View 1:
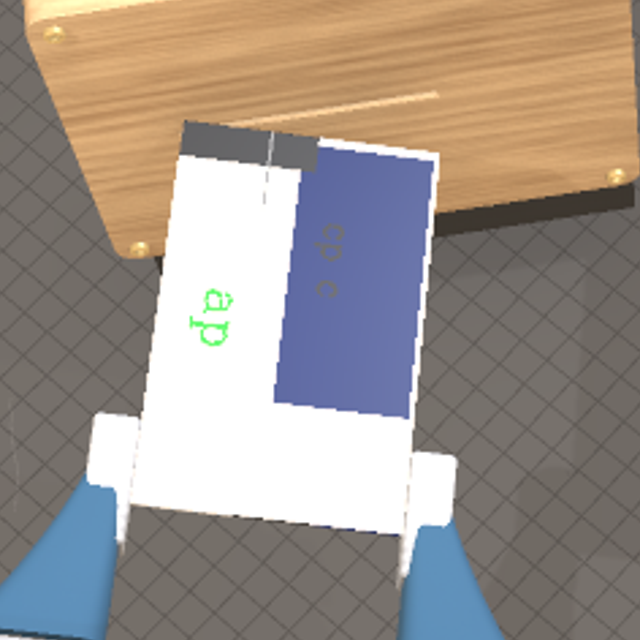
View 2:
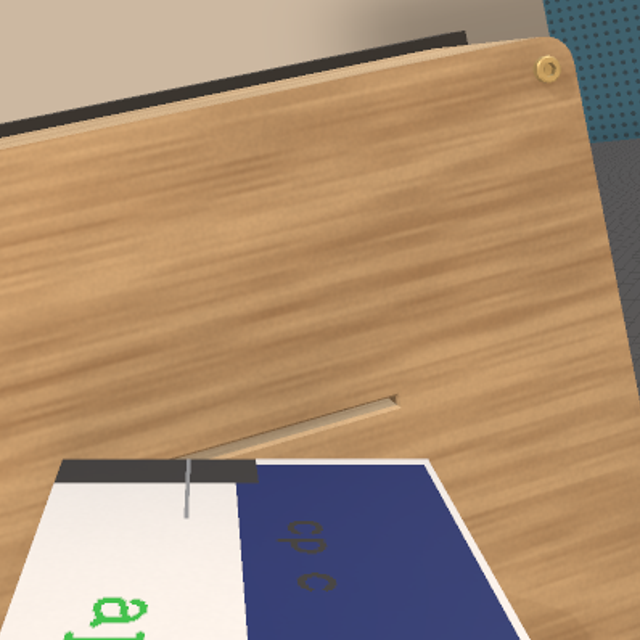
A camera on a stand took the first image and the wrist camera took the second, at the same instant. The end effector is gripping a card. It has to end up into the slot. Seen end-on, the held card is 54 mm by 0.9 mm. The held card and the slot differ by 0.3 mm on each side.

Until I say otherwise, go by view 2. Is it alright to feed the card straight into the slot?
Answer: No. Tilt the card's back end 12° right, pivoting on its tip. Turn it 11° counterclockwise, as seen from its back end. Then guide it straight in.
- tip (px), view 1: (312, 137)
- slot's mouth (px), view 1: (308, 113)
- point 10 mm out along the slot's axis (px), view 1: (313, 154)
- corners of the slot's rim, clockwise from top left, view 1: (184, 130), (431, 93), (432, 96), (185, 133)
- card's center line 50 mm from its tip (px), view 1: (286, 354)
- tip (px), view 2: (245, 461)
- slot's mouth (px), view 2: (234, 448)
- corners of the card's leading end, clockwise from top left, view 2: (72, 458), (418, 458), (418, 464), (72, 464)
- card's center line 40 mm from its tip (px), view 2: (260, 612)
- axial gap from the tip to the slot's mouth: 5.7 mm
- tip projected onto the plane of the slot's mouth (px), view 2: (235, 448)
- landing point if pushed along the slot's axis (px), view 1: (309, 113)
